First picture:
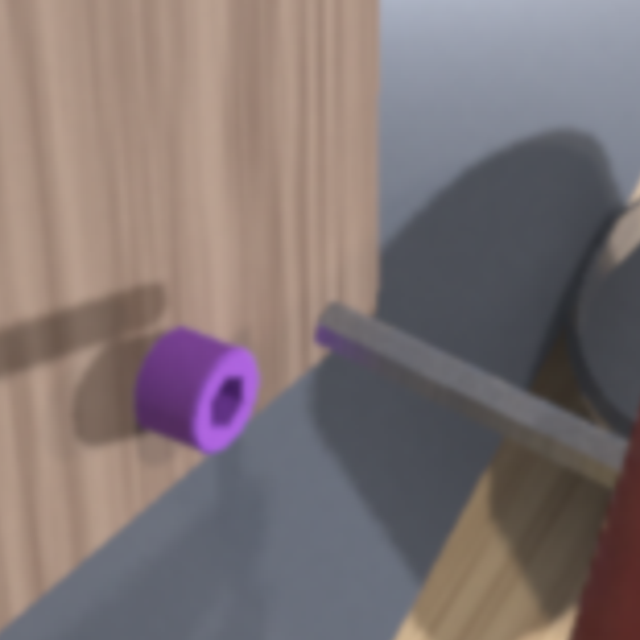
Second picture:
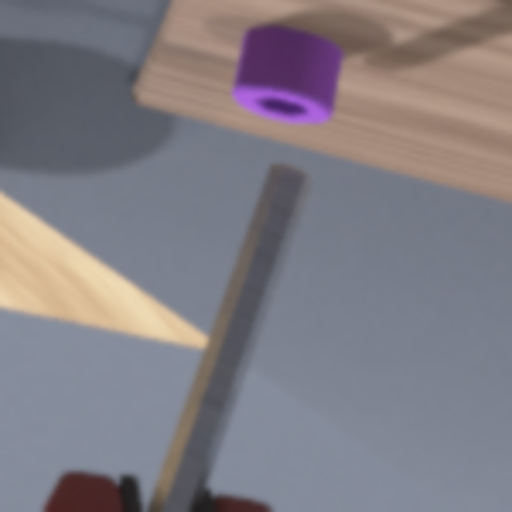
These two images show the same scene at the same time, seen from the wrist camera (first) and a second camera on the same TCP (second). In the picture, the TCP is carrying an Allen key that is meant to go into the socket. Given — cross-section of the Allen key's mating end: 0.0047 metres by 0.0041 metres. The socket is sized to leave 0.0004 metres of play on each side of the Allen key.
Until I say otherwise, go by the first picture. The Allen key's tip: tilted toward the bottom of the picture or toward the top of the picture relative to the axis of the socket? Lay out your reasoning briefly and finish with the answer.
Tip at (324, 320)
30 mm back along its center line: (604, 458)
If it were straight, that would be at (605, 426)
The difference has a component of 28.4 px toward the bottom of the picture
At about 11.03 px/mm, that's 28.4 / 11.03 = 2.6 mm
Its back end leans asin(2.6 / 30) = 5° that way, so its tip points toward the top of the picture
Answer: up

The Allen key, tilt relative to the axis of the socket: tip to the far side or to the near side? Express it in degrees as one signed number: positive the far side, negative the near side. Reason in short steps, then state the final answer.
If it were straight, the Allen key would be seen about 62° from end-on
It's seen about 70° from end-on
Its back end leans 70 - 62 = 8° to the far side, so its tip points to the near side
Answer: -8

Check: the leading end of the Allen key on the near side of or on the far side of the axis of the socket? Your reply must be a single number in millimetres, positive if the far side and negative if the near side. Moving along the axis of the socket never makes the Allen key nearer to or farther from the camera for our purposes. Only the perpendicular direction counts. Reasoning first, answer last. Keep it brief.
The first picture: tip at (324, 320), socket at (227, 402)
The second picture: tip at (292, 171), socket at (281, 107)
Let g be the gap along the axis, d the offset away from the first picture's camera, and s the offset downward in the first picture
s ≈ -10.3 mm
In the first picture it looks 5.4 mm out along the axis: 0.87 g + 0.48 d + 0.01 s = 5.4
In the second picture it looks 2.4 mm across the axis (right is positive): -0.75 d - 0.66 s = 2.4
Solving: g = 3.1 mm, d = 5.9 mm
Answer: 5.9

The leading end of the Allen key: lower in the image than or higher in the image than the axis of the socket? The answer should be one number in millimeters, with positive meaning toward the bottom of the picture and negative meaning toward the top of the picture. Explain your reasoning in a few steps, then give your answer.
Tip at (324, 320), socket at (227, 402)
Gap along the axis ≈ 3.0 mm
Pushed straight in, it lands at (297, 310)
Its miss has a component of 110.9 px toward the top of the picture
Scale that way ≈ 10.75 px/mm
Offset = 110.9 / 10.75 = 10.3 mm
Answer: -10.3
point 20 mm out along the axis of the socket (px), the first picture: (413, 476)
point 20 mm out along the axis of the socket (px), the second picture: (244, 305)
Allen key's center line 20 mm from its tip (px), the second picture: (227, 354)
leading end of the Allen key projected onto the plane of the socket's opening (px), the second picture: (297, 143)
